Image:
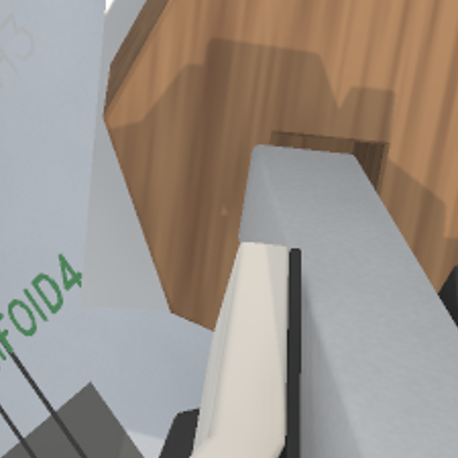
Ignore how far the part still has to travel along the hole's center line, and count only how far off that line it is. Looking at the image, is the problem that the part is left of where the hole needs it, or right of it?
It's left of it.
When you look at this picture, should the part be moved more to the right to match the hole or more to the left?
right
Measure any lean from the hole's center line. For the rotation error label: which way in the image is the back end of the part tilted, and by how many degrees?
Right, 3°
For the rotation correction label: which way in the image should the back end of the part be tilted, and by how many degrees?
Left, 3°
